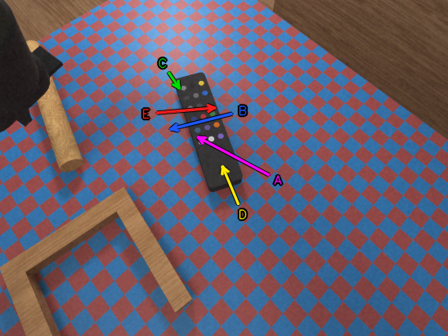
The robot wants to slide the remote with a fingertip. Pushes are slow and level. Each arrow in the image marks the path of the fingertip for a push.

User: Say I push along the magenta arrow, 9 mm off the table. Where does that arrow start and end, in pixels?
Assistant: From (268, 174) to (198, 137)

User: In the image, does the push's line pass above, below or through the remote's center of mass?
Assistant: Below it

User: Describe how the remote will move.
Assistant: It slides, and turns clockwise by about 30° (seen from above).
